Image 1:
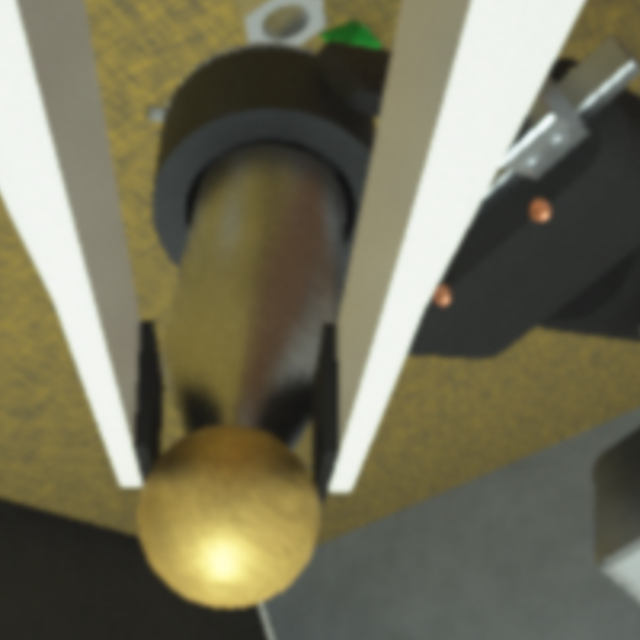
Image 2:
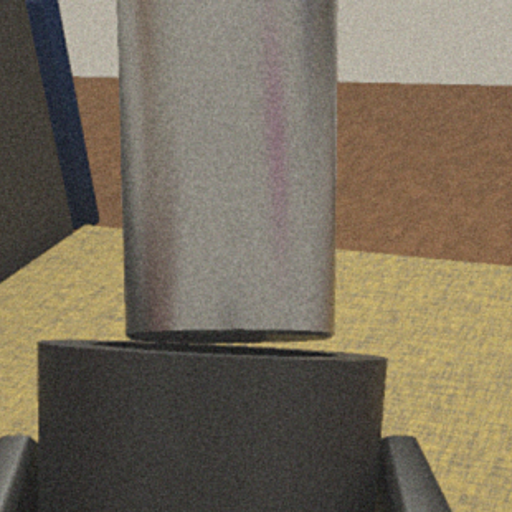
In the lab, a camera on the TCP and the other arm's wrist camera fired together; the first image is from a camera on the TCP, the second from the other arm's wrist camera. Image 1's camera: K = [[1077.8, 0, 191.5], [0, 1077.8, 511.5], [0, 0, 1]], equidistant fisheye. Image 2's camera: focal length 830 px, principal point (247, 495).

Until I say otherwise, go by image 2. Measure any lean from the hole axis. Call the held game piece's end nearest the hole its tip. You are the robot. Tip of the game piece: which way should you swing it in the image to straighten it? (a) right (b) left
b
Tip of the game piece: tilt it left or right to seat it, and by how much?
Left by 3°
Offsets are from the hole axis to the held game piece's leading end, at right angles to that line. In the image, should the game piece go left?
Yes
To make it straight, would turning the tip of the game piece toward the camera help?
No
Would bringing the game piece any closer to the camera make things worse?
No
